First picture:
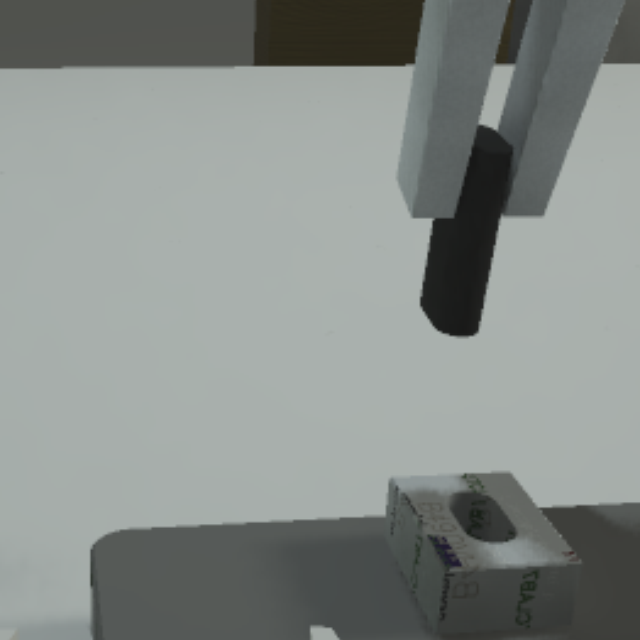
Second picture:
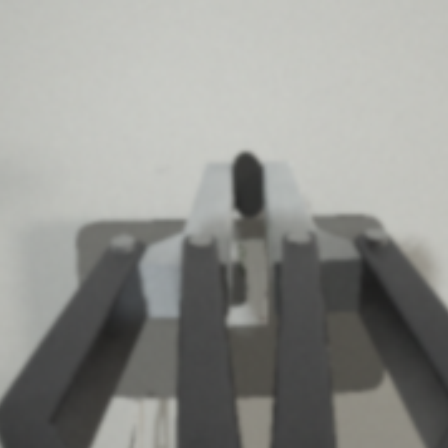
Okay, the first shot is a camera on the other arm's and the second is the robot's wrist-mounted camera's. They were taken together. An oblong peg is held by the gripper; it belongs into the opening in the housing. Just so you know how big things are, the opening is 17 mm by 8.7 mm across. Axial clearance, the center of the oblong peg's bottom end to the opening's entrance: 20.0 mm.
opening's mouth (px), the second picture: [235, 284]
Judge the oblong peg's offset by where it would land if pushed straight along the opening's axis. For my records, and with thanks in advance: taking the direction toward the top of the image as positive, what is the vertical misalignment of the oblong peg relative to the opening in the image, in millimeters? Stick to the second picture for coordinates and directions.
+38.6 mm
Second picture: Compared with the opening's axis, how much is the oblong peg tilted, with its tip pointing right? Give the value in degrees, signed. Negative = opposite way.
-1
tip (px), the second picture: [246, 176]
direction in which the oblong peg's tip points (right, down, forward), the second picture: [-0.04, -0.05, 1.00]
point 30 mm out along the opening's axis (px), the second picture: [233, 301]
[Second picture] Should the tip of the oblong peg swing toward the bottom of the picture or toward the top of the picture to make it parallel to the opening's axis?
down
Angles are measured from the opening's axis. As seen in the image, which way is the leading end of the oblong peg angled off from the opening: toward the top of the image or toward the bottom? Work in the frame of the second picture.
top
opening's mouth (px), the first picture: [480, 516]
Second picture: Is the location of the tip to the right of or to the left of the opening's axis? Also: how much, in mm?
right, 3.9 mm
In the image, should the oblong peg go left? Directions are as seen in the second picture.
Yes
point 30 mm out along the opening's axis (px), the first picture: [505, 341]
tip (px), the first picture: [448, 316]
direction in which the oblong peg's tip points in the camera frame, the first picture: [-0.08, 0.84, 0.53]
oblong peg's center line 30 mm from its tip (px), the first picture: [477, 155]
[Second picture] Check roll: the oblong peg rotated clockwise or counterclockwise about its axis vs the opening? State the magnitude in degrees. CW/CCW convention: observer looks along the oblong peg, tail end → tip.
0°
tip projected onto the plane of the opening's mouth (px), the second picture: [245, 177]
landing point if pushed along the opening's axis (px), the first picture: [436, 416]
